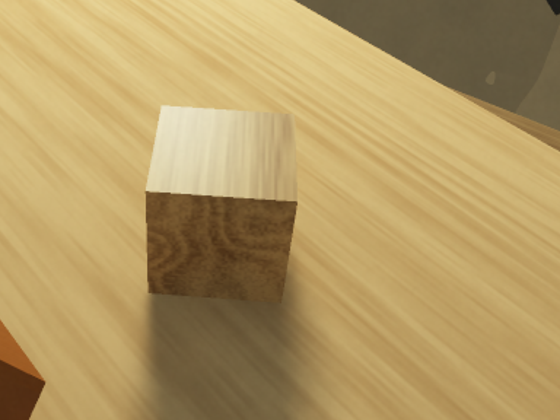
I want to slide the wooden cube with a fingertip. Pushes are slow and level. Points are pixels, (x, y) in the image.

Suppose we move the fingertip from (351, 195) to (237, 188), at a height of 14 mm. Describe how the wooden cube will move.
It slides, and turns counterclockwise by about 30° (seen from above).
